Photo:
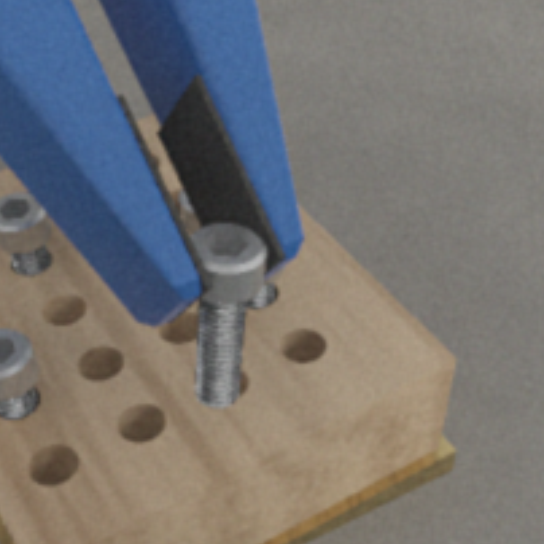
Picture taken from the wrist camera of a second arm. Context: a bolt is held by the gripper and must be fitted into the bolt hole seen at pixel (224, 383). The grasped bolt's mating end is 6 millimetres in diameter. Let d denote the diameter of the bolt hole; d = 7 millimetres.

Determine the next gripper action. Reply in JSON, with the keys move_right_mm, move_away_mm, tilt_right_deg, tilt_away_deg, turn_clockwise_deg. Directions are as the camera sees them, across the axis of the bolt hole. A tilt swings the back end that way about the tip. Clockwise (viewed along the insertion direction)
{"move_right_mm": 1.2, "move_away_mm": 7.5, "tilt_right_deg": -7, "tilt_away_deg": -4, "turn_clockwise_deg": 0}
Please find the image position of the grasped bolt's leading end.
[216, 394]
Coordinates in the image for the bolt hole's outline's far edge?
[222, 365]
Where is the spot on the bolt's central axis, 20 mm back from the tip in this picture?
[224, 270]
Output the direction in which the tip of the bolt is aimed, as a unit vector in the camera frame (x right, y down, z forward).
[-0.07, 0.67, 0.73]
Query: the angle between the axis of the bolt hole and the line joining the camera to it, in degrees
41°
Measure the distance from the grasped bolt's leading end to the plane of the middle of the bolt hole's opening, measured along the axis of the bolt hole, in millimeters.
7 mm
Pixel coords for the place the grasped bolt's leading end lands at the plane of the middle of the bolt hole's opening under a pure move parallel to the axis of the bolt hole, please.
[220, 424]
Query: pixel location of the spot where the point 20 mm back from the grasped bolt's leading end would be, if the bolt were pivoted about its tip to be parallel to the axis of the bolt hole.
[203, 280]
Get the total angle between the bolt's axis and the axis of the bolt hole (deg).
9°
